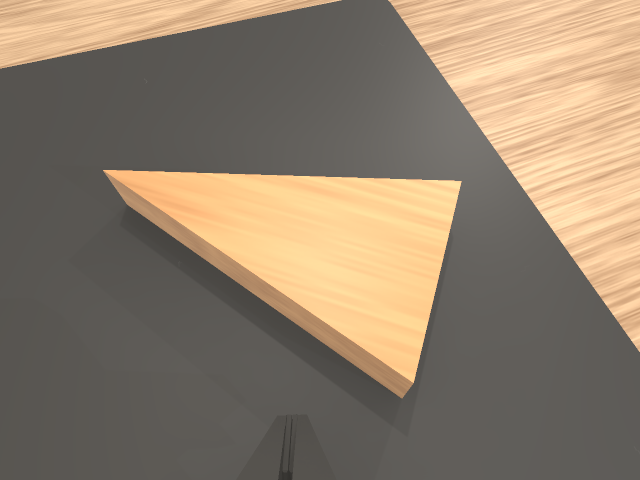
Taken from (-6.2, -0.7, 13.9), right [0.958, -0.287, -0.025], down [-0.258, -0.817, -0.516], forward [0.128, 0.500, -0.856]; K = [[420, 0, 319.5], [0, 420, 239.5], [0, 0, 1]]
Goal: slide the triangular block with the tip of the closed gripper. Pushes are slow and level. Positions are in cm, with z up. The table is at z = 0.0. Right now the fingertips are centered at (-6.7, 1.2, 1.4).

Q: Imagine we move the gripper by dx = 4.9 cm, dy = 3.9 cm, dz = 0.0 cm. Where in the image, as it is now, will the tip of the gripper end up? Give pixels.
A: (404, 258)

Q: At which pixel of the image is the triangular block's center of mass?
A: (315, 248)

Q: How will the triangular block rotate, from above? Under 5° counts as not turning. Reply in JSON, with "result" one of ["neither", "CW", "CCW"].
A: {"result": "CCW"}
